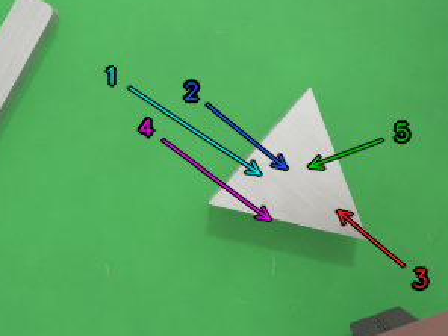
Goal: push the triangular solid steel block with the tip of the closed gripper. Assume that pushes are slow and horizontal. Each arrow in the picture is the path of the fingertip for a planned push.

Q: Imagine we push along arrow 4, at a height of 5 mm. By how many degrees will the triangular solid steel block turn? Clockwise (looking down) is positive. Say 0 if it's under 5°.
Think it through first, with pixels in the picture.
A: The push goes from (163, 140) to (269, 219).
In the picture, it goes mostly right.
The center of mass is at (292, 175).
The push's line passes below the center of mass.
Pushing right, below the center of mass, turns it counterclockwise.
Answer: -61
